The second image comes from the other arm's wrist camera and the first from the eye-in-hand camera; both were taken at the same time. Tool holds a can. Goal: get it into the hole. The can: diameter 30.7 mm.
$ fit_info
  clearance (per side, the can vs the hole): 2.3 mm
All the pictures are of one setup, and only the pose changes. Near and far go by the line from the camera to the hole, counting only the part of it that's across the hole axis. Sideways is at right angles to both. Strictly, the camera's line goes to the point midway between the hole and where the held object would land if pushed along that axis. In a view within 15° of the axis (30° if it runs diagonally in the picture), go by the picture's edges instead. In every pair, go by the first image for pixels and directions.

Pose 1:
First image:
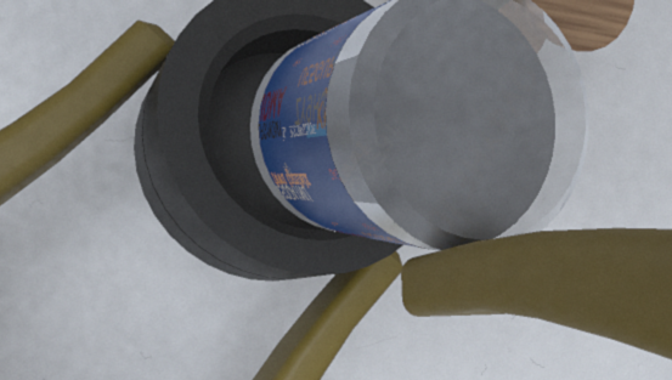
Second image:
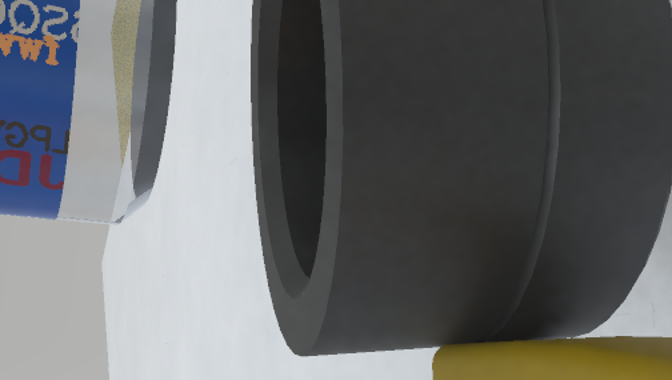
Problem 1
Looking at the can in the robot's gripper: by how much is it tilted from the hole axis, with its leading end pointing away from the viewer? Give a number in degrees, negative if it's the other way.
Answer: 5
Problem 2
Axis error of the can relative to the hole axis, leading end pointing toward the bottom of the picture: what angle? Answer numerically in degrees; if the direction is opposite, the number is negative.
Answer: -7
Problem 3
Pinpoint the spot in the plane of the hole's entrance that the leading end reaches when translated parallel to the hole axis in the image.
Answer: [320, 149]

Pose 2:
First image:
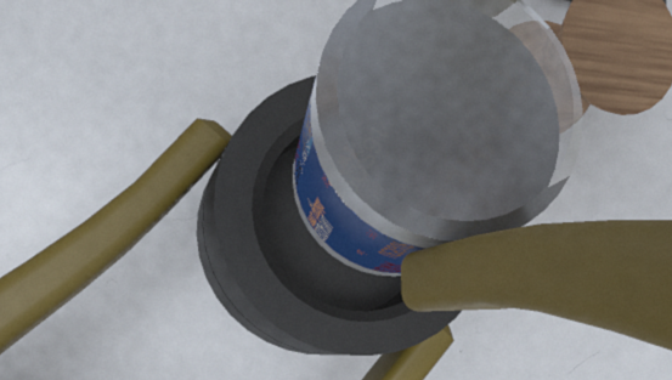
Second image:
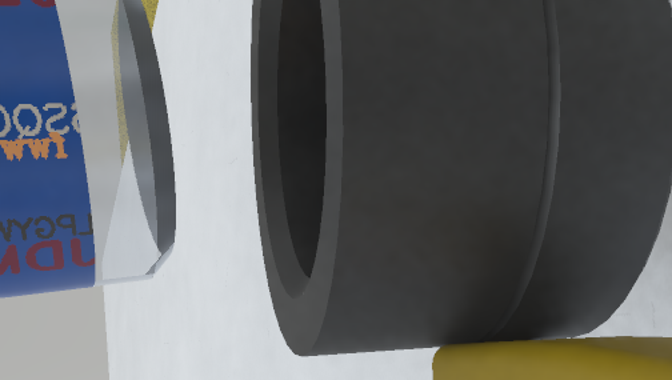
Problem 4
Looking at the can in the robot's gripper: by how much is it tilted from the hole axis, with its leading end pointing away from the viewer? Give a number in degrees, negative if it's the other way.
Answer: 7
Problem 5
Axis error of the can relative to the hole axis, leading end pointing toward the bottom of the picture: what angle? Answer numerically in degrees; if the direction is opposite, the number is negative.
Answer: 4
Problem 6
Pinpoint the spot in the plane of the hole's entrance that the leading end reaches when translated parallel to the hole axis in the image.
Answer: [365, 198]

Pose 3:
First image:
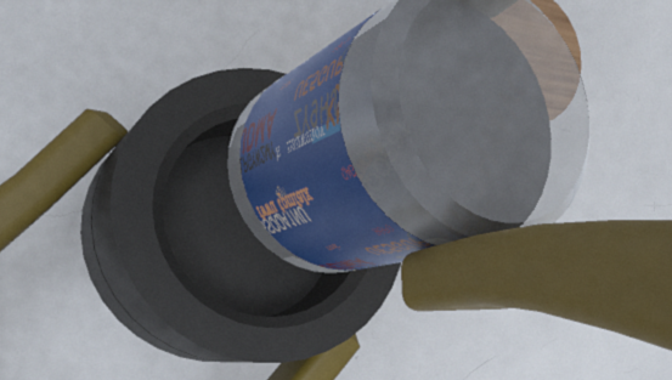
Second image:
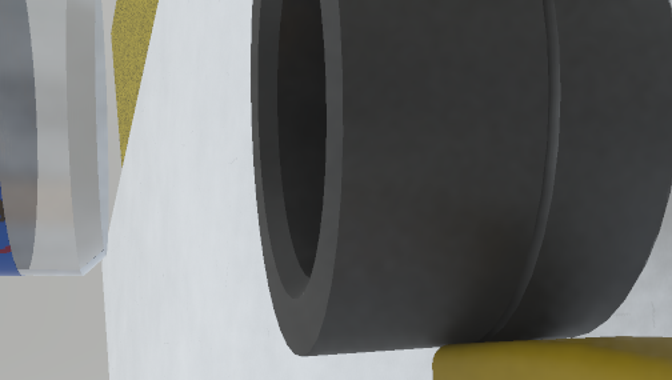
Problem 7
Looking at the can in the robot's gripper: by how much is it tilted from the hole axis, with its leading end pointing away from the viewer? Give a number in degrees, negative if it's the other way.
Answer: -2
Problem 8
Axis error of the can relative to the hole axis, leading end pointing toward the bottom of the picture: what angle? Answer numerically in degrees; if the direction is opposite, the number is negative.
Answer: -1
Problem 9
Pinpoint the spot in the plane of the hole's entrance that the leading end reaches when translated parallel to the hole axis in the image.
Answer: [283, 194]
